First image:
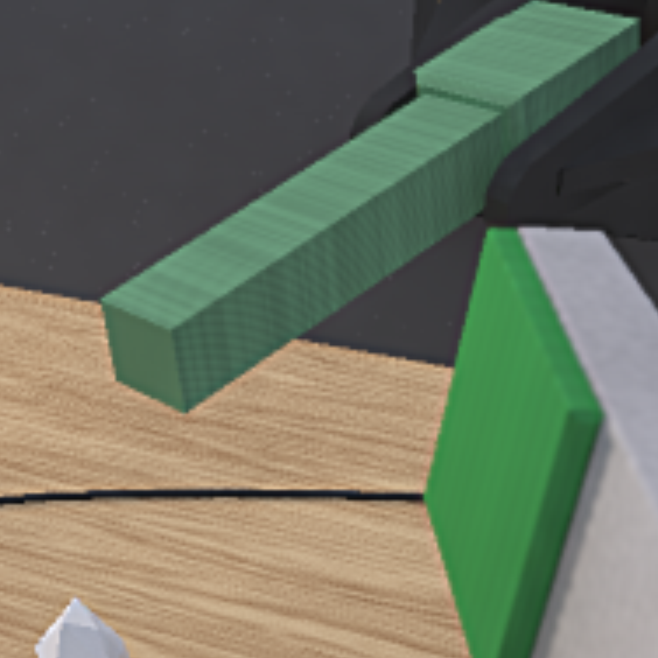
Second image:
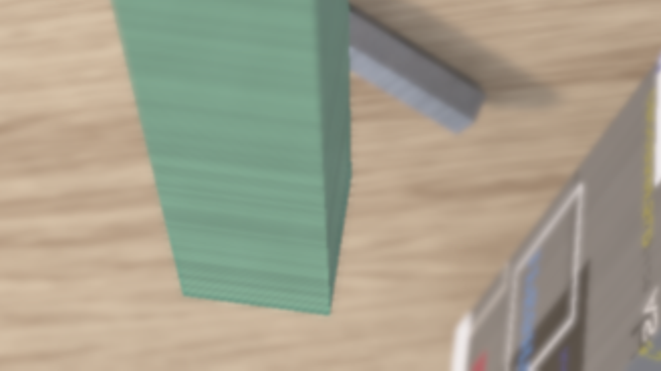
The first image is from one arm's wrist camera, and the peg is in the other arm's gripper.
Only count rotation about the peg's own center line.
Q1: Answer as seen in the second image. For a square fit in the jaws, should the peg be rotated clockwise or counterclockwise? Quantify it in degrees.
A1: counterclockwise, 9°
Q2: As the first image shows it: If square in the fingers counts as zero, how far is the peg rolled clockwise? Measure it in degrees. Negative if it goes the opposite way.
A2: -9
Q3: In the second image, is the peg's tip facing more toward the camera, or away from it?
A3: away
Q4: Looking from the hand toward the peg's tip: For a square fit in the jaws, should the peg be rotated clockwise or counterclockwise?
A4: counterclockwise
